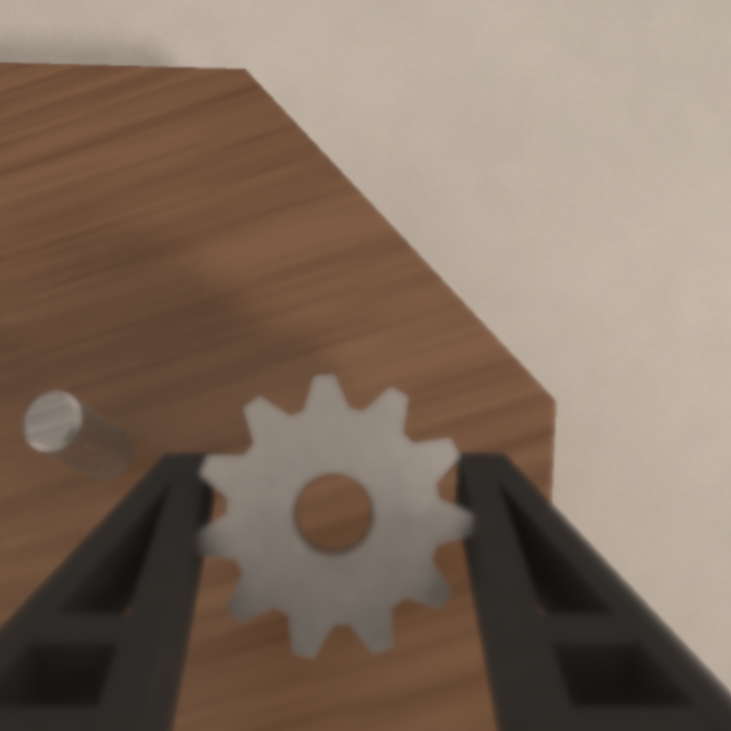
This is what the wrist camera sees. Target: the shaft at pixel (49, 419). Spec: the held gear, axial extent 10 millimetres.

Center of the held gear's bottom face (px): (333, 510)
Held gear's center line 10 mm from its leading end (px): (333, 514)
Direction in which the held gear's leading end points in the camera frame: [0.00, 0.16, 0.99]
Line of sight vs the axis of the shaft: 28°
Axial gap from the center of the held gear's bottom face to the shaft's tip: 2.9 mm
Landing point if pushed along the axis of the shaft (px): (337, 514)
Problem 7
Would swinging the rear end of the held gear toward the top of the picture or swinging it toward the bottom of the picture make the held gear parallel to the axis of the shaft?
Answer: Up
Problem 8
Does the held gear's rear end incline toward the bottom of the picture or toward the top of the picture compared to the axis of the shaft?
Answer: Down
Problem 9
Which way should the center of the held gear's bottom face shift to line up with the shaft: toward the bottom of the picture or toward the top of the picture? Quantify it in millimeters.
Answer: Up, 11.0 mm
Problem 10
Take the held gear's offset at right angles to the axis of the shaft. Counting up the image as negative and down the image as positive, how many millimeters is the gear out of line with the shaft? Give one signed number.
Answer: +11.0 mm
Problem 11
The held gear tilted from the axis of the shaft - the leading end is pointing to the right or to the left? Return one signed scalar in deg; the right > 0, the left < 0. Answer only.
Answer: -7
